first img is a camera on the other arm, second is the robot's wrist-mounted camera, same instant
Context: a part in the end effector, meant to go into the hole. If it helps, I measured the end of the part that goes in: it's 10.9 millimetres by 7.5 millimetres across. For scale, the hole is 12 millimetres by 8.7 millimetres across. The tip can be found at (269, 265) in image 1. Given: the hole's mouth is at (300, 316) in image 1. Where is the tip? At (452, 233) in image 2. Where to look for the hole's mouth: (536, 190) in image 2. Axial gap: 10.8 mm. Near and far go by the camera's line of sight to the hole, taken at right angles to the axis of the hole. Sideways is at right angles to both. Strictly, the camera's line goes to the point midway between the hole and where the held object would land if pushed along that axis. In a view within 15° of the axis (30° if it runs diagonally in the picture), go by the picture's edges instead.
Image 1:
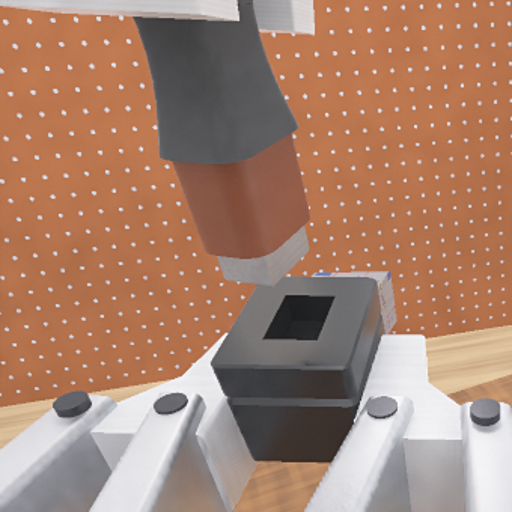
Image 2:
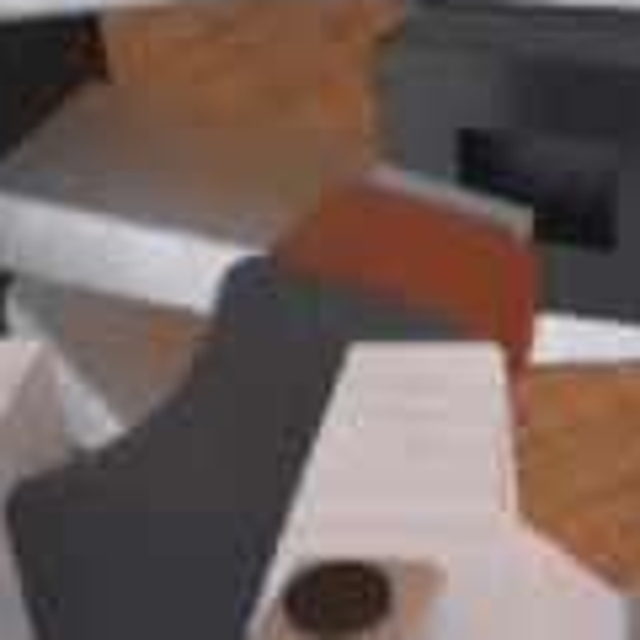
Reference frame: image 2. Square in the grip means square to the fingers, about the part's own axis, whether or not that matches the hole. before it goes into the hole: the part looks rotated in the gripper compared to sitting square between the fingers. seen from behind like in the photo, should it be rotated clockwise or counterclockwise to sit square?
counterclockwise

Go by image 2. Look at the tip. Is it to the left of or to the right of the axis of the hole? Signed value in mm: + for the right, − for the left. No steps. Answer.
-3

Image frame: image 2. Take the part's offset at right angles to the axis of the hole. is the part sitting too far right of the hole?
no

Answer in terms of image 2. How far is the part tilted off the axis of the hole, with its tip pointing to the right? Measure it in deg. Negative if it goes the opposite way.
-1

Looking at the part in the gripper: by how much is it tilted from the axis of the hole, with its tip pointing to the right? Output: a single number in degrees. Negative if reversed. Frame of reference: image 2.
-1

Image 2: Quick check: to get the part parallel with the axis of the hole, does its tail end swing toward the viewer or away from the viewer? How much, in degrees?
Away, 1°

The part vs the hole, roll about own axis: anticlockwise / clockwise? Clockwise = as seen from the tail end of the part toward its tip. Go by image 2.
Clockwise

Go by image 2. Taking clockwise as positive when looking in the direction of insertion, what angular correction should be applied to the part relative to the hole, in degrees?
-12°
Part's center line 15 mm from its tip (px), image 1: (240, 163)
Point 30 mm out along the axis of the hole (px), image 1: (247, 126)
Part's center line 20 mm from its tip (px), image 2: (334, 381)
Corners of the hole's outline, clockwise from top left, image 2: (454, 126), (612, 144), (617, 253), (464, 233)
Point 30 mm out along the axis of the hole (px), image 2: (363, 401)
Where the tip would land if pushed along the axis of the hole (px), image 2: (509, 167)
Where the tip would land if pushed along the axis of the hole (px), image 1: (287, 323)

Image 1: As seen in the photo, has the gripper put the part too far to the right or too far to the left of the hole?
It has put it too far to the left.

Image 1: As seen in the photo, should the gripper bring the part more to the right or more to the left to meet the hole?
It should bring it more to the right.

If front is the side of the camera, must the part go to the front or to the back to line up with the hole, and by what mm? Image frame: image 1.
To the back, 1 mm.

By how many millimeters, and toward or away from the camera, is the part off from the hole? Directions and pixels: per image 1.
1 mm toward the camera.
